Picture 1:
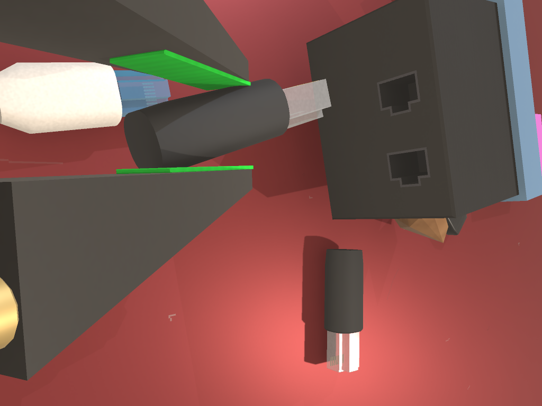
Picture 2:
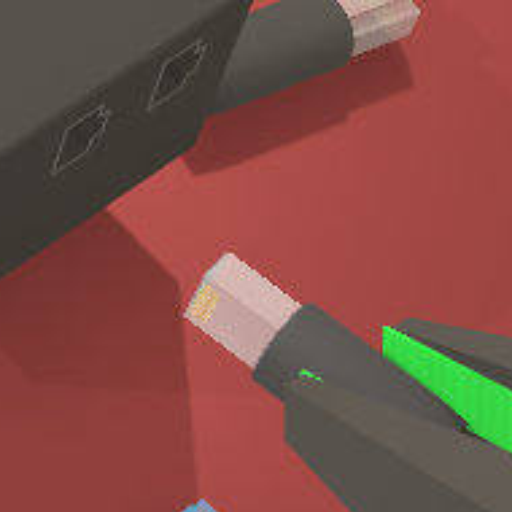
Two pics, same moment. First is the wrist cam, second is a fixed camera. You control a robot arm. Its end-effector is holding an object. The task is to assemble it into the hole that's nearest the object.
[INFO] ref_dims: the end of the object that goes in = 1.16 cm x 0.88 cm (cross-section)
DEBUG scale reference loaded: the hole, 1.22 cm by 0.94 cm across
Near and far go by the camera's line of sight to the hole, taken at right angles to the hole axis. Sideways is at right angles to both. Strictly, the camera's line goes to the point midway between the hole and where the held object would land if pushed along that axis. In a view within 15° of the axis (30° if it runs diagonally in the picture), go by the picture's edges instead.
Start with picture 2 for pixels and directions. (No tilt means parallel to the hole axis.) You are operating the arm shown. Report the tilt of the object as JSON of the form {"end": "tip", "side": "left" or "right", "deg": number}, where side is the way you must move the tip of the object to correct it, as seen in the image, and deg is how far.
{"end": "tip", "side": "right", "deg": 8.1}
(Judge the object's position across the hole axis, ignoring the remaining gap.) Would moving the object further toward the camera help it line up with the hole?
Yes
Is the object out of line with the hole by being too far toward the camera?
No
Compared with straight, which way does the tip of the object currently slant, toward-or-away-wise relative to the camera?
Toward the camera
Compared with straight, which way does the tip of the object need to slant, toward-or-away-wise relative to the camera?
Away from the camera
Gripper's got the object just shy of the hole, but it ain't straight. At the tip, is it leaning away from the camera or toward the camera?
Toward
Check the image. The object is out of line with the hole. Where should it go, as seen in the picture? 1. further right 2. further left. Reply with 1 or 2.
1
